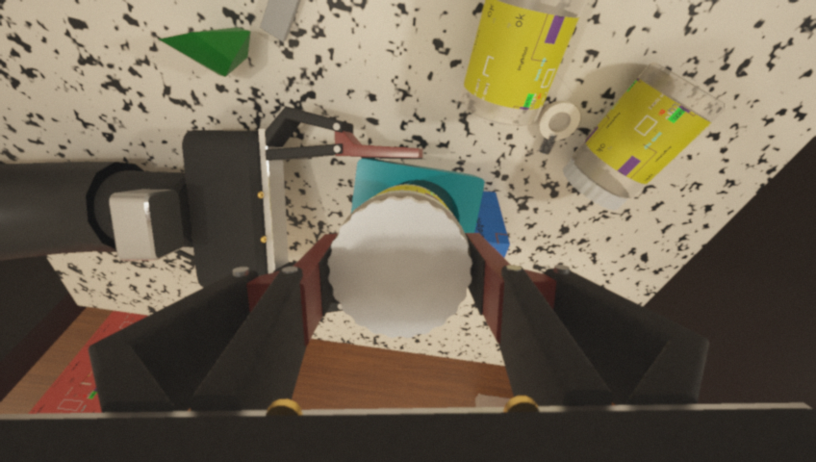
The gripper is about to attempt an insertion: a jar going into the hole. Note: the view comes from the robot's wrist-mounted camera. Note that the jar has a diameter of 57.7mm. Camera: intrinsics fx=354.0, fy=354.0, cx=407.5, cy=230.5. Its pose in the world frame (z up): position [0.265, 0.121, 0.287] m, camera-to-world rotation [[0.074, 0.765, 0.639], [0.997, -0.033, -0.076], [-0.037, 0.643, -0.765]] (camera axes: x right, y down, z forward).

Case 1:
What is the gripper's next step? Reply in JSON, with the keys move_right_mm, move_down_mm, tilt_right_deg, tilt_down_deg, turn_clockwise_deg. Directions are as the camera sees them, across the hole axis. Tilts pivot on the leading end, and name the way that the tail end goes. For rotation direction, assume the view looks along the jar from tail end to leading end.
{"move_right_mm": 7.5, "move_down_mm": 0.2, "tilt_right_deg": 3, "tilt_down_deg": 4, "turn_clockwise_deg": 0}
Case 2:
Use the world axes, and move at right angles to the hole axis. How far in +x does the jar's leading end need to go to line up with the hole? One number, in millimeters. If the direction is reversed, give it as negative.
0.8
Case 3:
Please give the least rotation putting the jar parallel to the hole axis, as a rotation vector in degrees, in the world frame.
[-2, 4, -1]
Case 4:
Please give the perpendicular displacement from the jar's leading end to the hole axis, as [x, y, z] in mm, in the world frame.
[0.8, 7.4, -0.3]
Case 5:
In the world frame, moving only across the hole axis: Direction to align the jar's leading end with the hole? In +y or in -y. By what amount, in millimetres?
7.4 mm +y
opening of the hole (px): (417, 222)
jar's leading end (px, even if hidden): (406, 229)
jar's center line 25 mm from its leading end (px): (405, 236)
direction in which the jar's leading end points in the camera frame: [0.03, -0.17, 0.99]
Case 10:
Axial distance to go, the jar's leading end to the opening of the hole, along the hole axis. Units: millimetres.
Can't tell exactly from nearly end-on: about 15 to 41 mm. A side view would help.
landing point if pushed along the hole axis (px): (406, 222)
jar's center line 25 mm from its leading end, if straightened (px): (407, 239)
